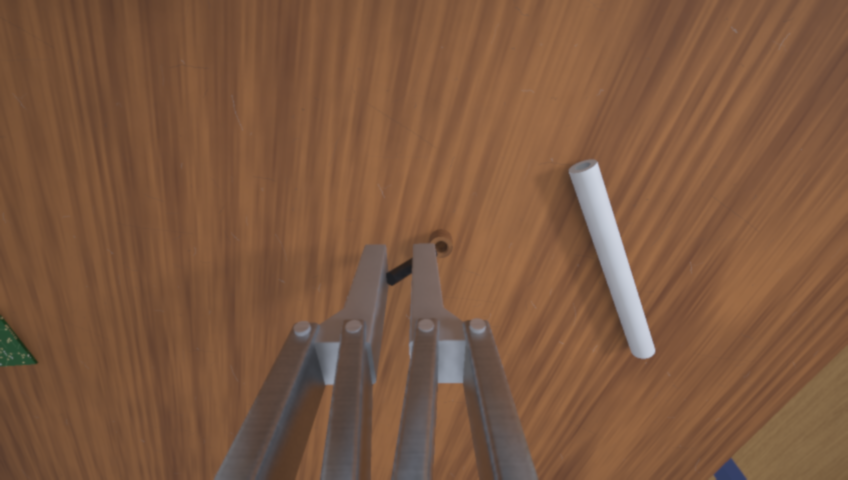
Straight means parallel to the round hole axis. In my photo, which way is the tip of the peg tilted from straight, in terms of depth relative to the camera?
Away from the camera
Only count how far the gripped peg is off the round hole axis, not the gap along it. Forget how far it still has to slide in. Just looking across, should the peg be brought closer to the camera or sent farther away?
farther away
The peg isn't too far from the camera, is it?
No, it isn't.
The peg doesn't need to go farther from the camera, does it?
Yes, it does.
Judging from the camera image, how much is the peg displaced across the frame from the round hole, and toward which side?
4.1 mm toward the left
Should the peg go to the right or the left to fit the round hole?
It should go to the right.
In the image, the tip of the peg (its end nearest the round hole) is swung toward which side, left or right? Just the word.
right
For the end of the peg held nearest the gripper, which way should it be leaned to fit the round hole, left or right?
right
